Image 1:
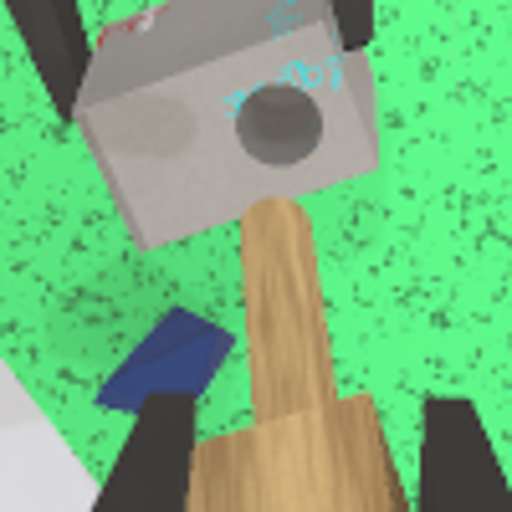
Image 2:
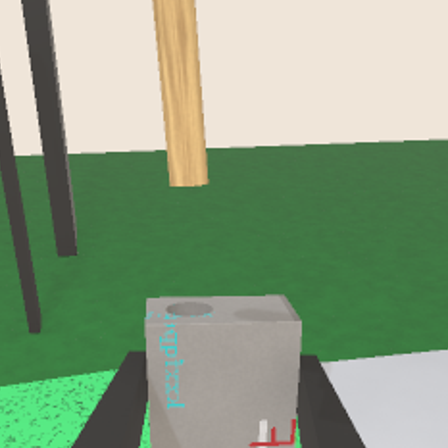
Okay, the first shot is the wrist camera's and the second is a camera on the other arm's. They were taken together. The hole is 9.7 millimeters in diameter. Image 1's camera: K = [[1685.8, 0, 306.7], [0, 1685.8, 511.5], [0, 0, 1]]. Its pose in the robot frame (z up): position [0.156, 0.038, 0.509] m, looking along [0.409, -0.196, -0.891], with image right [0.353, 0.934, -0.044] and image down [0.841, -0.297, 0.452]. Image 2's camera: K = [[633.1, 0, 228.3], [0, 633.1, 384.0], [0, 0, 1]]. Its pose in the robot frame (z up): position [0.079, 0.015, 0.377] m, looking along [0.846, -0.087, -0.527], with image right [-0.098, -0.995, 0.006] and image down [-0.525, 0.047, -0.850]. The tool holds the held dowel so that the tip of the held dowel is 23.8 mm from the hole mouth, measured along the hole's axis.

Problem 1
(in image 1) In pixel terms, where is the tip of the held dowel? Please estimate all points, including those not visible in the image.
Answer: (275, 230)
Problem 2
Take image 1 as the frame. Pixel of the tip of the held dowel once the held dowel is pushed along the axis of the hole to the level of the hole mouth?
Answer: (281, 138)
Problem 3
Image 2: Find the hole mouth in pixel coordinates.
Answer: (189, 309)
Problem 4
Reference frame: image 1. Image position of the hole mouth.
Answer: (279, 125)
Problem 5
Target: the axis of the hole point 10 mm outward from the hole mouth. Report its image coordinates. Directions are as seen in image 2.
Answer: (188, 259)
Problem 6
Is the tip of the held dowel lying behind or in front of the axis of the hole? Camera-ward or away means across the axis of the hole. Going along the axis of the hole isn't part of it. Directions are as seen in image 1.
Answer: Behind
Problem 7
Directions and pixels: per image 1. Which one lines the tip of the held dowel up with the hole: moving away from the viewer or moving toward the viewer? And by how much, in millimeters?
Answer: Toward, 1.5 mm
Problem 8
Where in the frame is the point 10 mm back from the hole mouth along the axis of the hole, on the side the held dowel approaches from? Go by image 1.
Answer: (276, 161)
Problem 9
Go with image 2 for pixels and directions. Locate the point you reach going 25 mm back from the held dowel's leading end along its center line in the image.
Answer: (176, 33)
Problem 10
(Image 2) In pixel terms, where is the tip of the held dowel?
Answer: (189, 184)
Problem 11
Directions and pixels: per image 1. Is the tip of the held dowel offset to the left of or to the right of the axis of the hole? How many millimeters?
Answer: Right, 0.3 mm
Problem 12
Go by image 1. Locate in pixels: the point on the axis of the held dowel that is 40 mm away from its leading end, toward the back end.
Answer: (299, 442)
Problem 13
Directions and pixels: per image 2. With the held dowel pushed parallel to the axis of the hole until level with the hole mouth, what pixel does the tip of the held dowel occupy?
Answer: (191, 306)
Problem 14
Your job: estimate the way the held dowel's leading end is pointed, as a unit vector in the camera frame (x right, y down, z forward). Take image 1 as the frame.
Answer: [-0.06, -0.56, 0.82]
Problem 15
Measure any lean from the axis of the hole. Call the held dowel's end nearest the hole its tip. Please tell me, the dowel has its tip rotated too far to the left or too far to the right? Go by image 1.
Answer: Too far to the left.
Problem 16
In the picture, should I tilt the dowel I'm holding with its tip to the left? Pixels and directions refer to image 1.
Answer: No
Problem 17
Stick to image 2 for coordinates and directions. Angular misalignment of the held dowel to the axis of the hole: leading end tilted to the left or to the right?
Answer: Right
